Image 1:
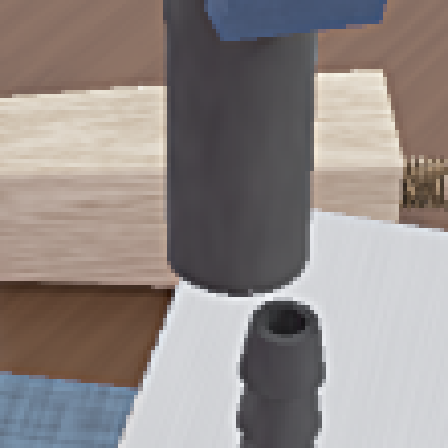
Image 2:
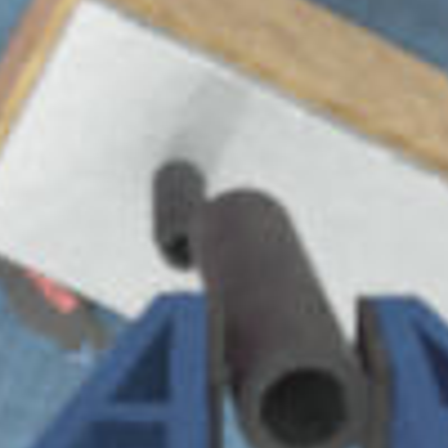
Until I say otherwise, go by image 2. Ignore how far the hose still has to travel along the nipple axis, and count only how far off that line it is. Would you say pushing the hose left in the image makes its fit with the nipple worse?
No

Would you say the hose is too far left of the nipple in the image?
No

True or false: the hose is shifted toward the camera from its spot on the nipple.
True

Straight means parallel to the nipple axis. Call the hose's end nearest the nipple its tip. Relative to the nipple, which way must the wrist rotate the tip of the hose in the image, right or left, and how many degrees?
Right, 3 degrees
